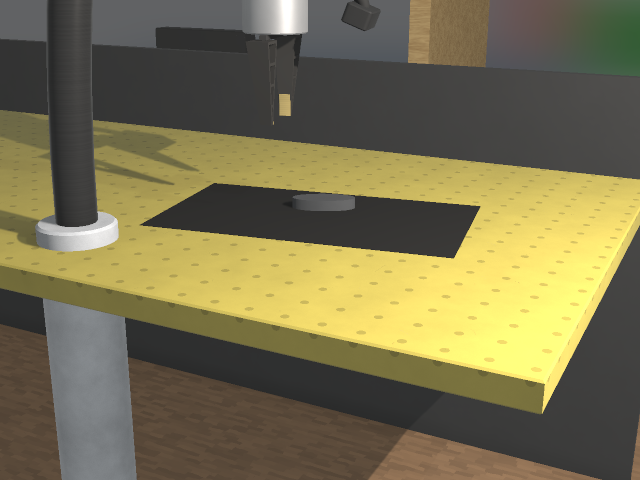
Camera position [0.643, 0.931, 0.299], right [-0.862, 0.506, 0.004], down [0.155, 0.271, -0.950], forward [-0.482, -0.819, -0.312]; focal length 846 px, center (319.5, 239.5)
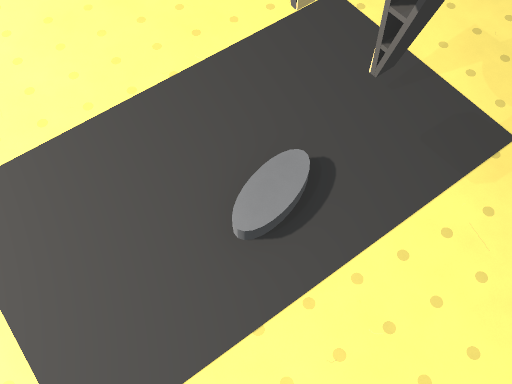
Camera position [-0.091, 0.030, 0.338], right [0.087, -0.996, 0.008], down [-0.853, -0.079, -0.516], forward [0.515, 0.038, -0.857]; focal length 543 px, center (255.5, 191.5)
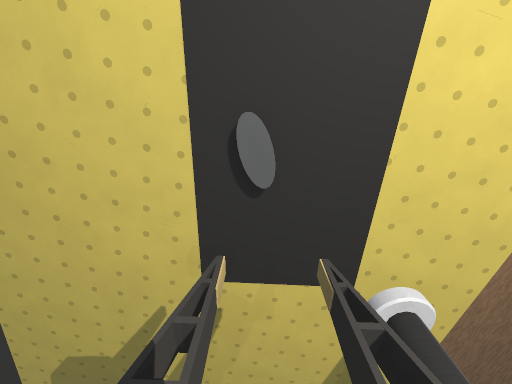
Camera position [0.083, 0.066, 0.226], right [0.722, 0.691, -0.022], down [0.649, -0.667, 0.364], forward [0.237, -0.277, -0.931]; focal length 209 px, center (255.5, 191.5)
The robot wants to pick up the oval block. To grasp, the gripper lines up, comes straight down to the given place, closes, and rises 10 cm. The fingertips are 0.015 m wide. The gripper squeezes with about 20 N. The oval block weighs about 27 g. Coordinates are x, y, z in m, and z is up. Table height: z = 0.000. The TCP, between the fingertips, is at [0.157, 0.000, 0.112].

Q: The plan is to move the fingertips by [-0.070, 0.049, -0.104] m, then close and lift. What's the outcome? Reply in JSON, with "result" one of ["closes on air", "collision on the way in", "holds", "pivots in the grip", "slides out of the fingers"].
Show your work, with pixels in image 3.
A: Open fingertips: [221, 125] and [284, 126]
Their height above the table: 0.008 m
Way in: clear.
The fingers overlap it by 0.006 m from their tips.
Width at the pads: 0.031 m
Once gripped, the pads press on it about 15° from head-on.
Weight: about 27 g
Center of mass: [256, 151], 0.026 m horizontally from the middle of where it's gripped
The pads can hold that.
Answer: {"result": "holds"}

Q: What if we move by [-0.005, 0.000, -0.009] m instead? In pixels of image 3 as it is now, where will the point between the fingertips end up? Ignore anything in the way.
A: [266, 253]

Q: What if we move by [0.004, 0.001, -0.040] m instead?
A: [273, 236]
